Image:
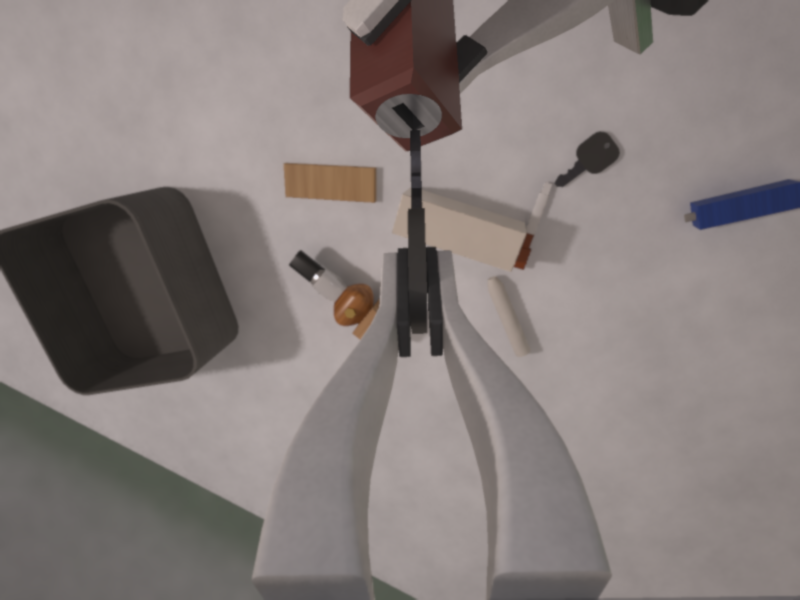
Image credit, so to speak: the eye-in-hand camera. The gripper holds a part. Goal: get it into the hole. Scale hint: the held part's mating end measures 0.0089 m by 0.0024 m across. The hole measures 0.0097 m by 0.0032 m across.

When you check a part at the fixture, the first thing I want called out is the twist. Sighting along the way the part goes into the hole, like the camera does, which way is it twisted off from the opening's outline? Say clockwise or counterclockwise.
clockwise
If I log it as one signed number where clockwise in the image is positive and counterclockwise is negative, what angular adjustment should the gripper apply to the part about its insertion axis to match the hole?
-29°
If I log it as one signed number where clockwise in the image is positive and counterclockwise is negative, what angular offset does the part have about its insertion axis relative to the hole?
29°
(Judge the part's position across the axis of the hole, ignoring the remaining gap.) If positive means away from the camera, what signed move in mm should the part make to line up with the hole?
-2.6 mm
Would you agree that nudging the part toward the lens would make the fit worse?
No
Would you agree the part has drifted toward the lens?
No
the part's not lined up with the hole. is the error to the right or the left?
to the right
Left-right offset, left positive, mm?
-1.4 mm
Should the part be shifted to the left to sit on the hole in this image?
Yes
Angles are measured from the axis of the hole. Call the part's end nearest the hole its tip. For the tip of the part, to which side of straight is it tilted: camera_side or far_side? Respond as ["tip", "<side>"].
["tip", "camera_side"]
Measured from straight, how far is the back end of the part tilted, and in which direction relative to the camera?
3°, away from the camera
